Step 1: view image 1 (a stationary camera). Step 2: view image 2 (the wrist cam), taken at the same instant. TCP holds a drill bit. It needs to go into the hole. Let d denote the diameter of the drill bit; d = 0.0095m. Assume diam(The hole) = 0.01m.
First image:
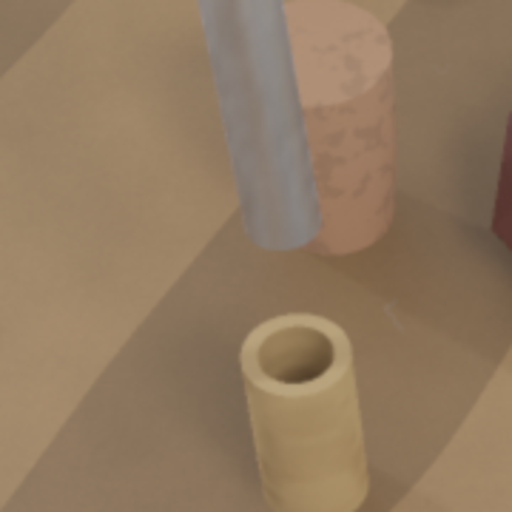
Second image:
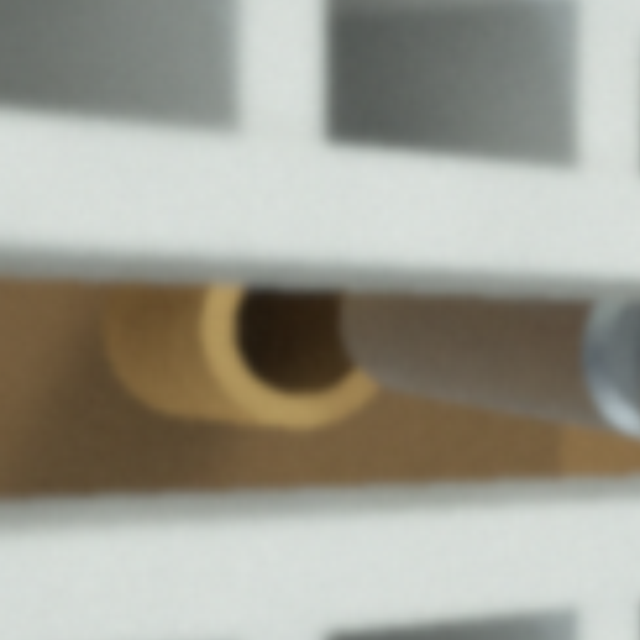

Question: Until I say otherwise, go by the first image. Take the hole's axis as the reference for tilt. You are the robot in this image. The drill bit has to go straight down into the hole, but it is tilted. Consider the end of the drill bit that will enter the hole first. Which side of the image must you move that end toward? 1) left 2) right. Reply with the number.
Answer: 1
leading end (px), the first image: (284, 228)
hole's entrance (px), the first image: (296, 354)
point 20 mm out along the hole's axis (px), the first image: (279, 247)
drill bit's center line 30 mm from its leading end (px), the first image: (248, 43)
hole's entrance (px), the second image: (301, 327)
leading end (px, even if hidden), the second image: (407, 318)
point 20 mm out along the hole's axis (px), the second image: (398, 328)
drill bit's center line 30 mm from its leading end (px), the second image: (585, 341)
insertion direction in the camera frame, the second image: [-0.54, -0.02, 0.84]
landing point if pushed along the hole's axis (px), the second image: (294, 317)
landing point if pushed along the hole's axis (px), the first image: (302, 353)
